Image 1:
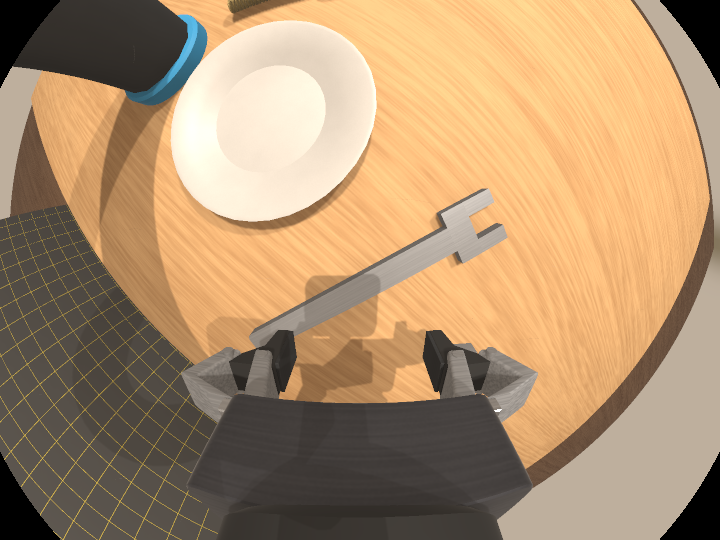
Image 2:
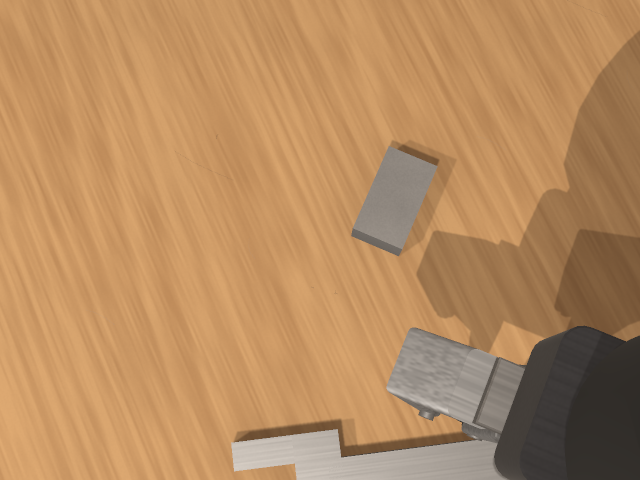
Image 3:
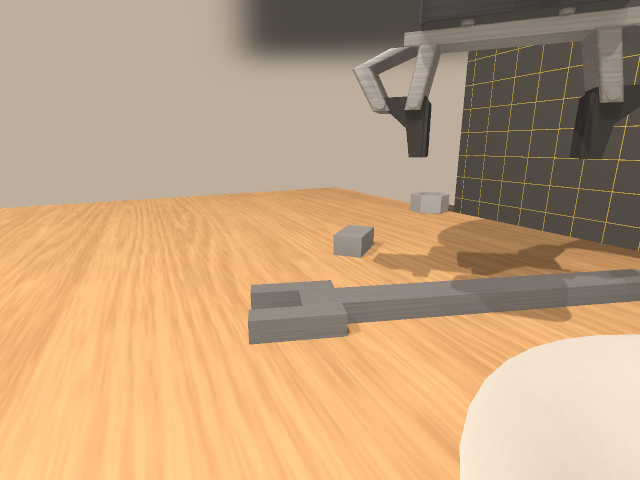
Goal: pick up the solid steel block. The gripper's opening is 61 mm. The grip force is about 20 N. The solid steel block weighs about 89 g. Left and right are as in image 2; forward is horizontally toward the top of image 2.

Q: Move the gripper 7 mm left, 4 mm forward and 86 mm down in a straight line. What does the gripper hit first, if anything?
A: The wrench
